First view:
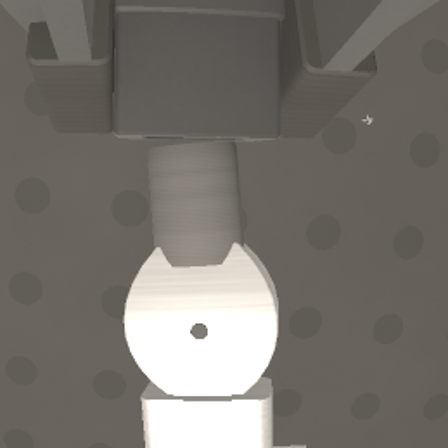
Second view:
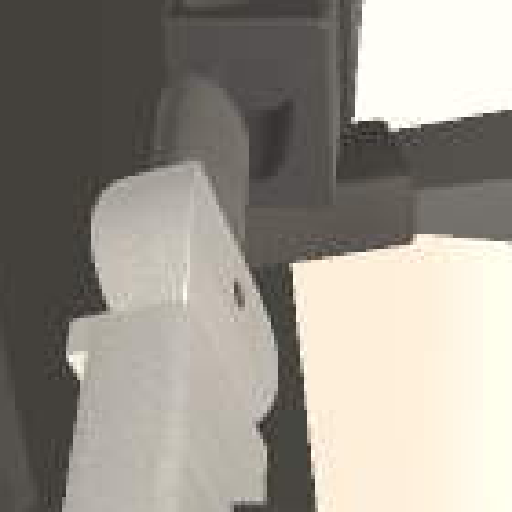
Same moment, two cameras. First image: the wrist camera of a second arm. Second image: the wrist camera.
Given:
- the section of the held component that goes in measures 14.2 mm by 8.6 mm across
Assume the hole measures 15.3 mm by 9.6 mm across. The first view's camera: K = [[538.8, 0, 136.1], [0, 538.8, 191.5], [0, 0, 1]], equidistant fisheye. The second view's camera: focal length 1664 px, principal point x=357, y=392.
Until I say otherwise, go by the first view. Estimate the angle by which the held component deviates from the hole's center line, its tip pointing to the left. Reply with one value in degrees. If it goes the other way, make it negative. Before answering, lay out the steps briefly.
Tip at x=191, y=144
30 mm back along its center line: x=204, y=332
If it were straight, that would be at x=186, y=330
The difference has a component of 18.4 px to the right
At about 6.17 px/mm, that's 18.4 / 6.17 = 3.0 mm
Its rear end leans asin(3.0 / 30) = 6° that way, so its tip points to the left
=> 6
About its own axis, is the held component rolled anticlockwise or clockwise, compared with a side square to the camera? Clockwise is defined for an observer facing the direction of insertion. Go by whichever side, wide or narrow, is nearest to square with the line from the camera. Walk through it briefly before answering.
Across its tip, its midline runs from x=150, y=148 to x=233, y=141
Square to the camera, that would run from x=148, y=148 to x=233, y=141
So it's rolled about 9° anticlockwise
=> anticlockwise
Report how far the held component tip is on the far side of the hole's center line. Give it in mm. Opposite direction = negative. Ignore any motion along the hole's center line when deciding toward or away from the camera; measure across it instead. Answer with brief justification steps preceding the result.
The first view: tip at x=191, y=144, hole at x=192, y=138
The second view: tip at x=204, y=126, hole at x=249, y=119
Let g be the gap along the axis, d the offset away from the first view's camera, and s the offset to the right in the first view
s ≈ -0.1 mm
In the first view it looks 1.0 mm out along the axis: 1.0 g + 0.03 d = 1.0
In the second view it looks -4.5 mm across the axis (right is positive): -0.95 d + 0.32 s = -4.5
Solving: g = 0.9 mm, d = 4.7 mm
=> 4.7
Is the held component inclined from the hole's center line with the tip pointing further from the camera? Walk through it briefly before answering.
If it were straight, the held component would be seen about 89° from end-on
It's seen about 87° from end-on
Its rear end leans 89 - 87 = 2° nearer to the camera, so its tip points further from the camera
=> yes
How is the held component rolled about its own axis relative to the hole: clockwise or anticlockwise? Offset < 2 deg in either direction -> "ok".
anticlockwise
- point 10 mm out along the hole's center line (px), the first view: x=190, y=206
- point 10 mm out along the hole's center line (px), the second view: x=240, y=169
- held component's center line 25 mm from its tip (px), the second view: x=191, y=282
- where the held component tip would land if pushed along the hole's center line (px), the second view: x=205, y=122
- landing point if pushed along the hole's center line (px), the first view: x=191, y=139
